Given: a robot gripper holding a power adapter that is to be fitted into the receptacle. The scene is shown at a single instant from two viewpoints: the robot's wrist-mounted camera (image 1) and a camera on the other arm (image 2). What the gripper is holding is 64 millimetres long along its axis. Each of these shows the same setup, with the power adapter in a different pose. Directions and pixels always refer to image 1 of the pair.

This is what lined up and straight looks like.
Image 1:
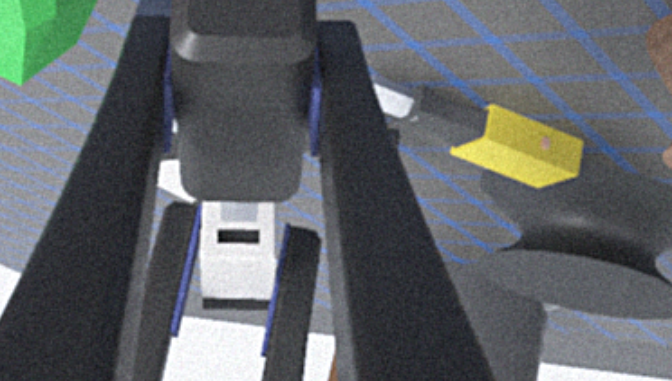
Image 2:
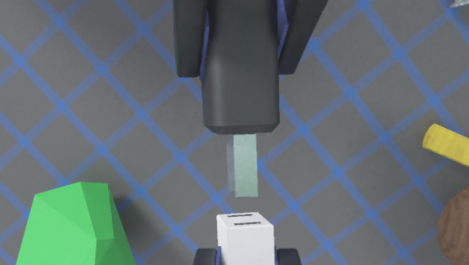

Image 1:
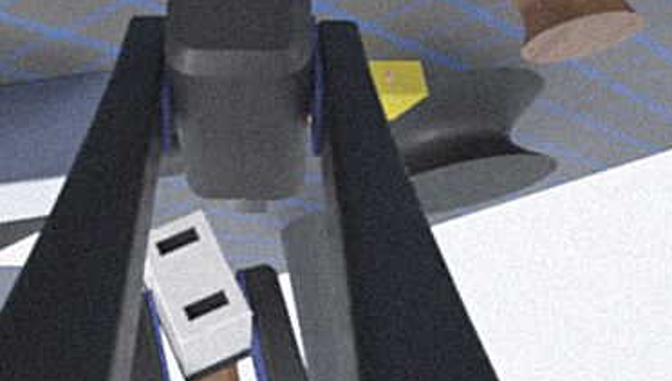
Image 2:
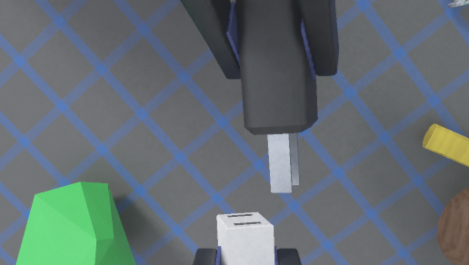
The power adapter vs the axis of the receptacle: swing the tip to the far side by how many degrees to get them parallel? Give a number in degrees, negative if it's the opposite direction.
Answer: -2

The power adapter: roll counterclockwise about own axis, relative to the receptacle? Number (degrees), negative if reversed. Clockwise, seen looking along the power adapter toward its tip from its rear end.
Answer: -26

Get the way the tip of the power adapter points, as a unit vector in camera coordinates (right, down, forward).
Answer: [0.02, 0.54, 0.84]

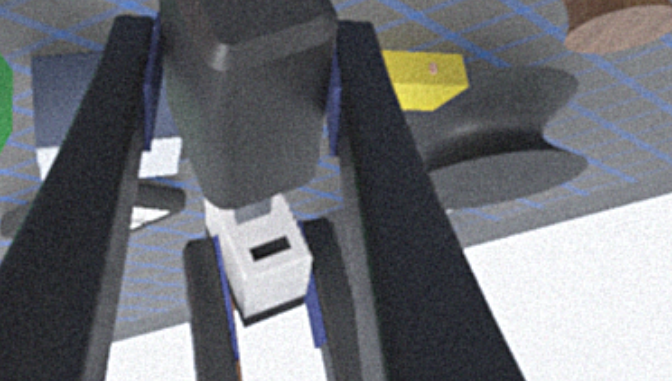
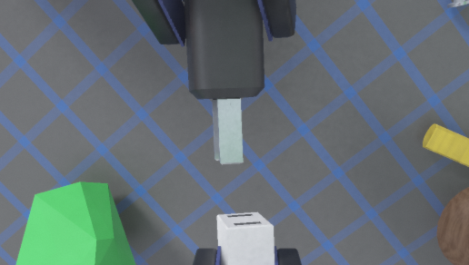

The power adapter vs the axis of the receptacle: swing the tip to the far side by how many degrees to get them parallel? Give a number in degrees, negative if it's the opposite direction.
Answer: 0

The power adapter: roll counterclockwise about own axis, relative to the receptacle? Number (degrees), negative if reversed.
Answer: -1

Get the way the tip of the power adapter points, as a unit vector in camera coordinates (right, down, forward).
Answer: [-0.02, 0.59, 0.81]

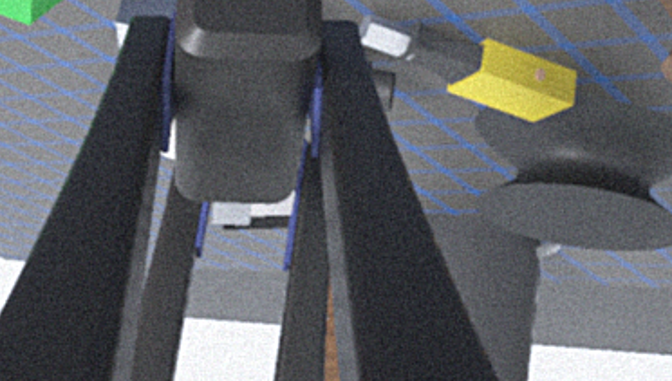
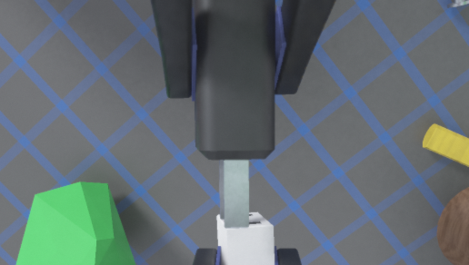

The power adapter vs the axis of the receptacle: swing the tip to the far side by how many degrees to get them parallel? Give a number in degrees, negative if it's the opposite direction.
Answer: 1

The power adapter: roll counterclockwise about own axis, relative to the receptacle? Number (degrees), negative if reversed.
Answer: -3

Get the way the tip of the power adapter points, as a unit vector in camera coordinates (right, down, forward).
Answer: [-0.05, 0.60, 0.80]
